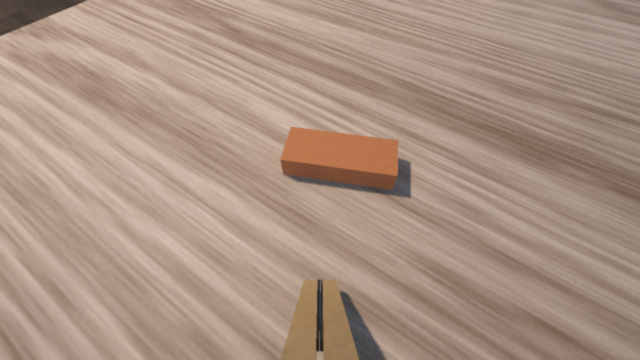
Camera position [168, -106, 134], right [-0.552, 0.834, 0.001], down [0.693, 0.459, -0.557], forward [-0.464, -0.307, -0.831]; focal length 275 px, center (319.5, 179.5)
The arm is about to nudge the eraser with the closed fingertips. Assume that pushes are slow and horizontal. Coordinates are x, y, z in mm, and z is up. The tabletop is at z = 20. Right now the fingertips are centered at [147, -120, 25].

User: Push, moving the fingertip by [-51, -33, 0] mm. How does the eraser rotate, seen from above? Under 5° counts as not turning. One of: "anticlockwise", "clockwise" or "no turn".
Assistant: clockwise

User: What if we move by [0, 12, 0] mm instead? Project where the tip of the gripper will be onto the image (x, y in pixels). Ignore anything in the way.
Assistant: [347, 302]

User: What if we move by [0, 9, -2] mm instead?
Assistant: [340, 299]

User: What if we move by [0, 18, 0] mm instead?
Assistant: [361, 312]

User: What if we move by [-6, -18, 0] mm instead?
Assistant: [290, 246]
